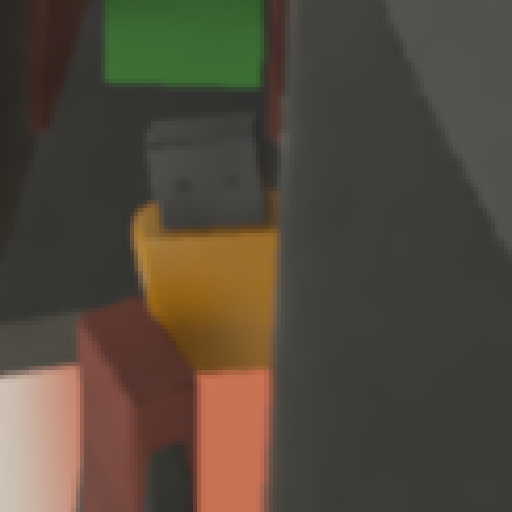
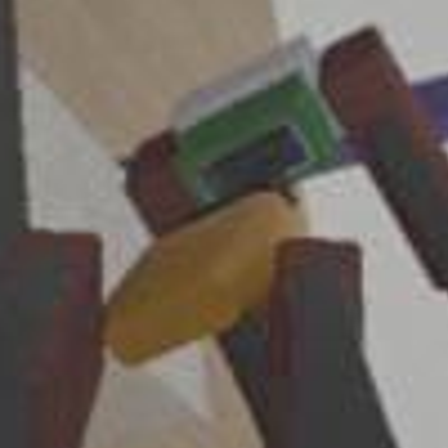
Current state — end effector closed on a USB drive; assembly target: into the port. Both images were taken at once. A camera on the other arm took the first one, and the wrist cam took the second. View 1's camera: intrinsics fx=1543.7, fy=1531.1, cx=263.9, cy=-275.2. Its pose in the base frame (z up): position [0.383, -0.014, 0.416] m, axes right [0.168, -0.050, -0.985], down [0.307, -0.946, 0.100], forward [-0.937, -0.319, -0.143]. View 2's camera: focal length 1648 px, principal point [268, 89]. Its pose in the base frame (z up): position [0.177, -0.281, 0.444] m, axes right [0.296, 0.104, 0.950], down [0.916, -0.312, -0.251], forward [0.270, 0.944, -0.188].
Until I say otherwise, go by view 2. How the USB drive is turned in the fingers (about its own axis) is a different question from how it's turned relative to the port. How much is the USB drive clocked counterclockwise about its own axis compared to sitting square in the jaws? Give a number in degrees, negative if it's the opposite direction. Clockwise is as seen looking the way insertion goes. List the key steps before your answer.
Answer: Across its tip, its midline runs from [235, 189] to [254, 223]
Square in the fingers, that would run from [245, 187] to [244, 225]
So it's rolled about 30° counterclockwise
Answer: 30
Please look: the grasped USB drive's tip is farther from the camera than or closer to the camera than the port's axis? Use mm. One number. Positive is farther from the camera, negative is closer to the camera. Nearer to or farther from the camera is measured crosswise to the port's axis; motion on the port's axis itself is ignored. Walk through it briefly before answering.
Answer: View 2: tip at [244, 206], port at [253, 164]
View 1: tip at [201, 128], port at [186, 63]
Let g be the gap along the axis, d the offset away from view 2's camera, and s the offset to the right in view 2
s ≈ -0.2 mm
In view 2 it looks 4.8 mm out along the axis: 0.34 g + 0.94 d = 4.8
In view 1 it looks 7.0 mm out along the axis: 0.86 g + 0.43 d + 0.27 s = 7.0
Solving: g = 6.9 mm, d = 2.6 mm
Answer: 2.6
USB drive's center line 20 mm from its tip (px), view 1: [226, 270]
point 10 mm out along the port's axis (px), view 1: [186, 142]
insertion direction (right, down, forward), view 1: [0.02, -0.95, -0.31]
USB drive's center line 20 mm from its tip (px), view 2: [202, 273]
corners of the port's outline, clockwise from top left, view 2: [196, 170], [289, 122], [310, 158], [217, 206]
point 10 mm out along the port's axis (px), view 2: [248, 195]
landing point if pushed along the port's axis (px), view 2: [248, 185]
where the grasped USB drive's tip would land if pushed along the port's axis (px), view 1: [202, 73]
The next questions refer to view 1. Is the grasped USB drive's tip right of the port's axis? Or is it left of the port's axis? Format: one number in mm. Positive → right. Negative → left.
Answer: 1.6
